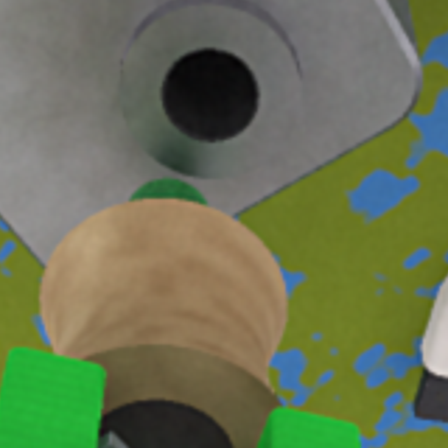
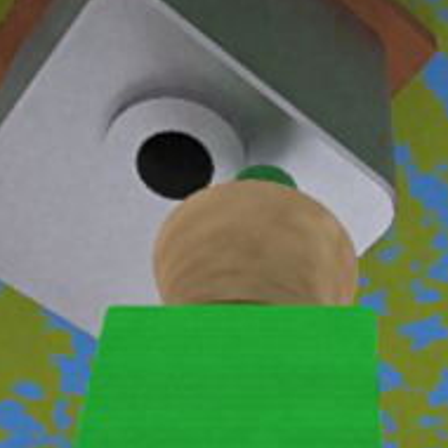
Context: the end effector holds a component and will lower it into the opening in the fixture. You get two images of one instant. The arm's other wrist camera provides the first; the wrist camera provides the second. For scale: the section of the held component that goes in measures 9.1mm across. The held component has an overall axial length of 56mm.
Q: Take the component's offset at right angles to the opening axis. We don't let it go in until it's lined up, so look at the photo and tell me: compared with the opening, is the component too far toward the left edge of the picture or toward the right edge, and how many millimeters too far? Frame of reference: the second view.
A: Toward the right edge, 12.0 mm
